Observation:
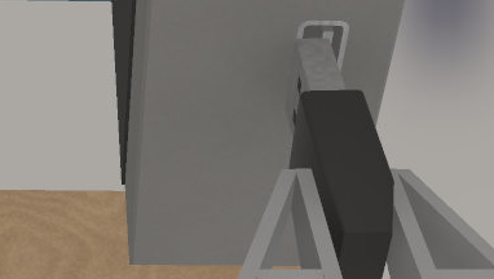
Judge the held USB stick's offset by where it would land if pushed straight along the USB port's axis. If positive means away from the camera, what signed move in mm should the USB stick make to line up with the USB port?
-0.7 mm
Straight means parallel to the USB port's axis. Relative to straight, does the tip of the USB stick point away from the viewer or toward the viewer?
toward
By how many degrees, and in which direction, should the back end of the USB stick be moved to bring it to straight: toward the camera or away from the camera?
2°, toward the camera
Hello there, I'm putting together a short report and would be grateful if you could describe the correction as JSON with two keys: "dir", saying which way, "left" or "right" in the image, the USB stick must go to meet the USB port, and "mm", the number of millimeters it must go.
{"dir": "right", "mm": 1.6}
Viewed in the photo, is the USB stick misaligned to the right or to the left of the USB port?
Left
